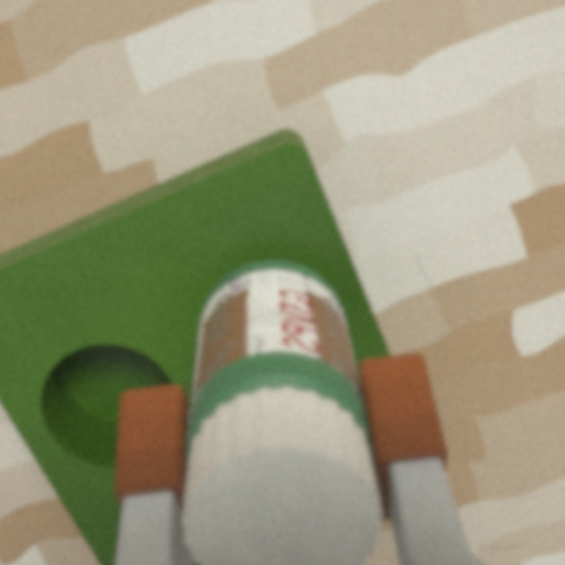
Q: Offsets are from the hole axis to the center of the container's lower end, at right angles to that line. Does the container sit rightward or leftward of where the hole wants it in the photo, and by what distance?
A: Rightward, 25.0 mm

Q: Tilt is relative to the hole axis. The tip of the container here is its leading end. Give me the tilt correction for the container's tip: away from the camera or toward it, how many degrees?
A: Away from the camera, 6.6°

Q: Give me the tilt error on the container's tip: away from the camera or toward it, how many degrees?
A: Toward the camera, 6.6°

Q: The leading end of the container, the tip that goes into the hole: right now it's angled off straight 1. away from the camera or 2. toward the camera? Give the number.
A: 2

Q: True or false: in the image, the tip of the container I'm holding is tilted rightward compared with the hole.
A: False

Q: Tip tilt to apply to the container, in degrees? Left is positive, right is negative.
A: -2.1°

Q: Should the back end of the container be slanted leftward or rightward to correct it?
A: It should be slanted leftward.

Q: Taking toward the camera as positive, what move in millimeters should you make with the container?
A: -24.4 mm
